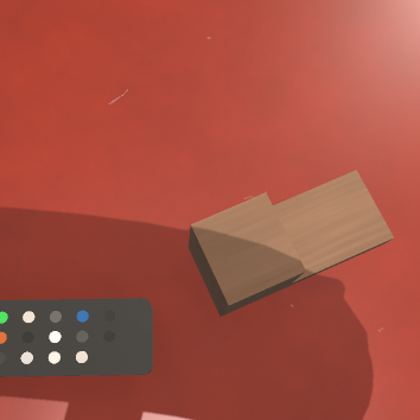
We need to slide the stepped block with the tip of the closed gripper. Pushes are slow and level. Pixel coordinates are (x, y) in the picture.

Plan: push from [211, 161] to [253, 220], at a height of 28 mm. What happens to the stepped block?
It slides along with almost no turn.

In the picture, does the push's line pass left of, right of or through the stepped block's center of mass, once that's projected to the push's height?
Through it

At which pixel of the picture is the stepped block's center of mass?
[267, 248]

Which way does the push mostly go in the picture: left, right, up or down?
down
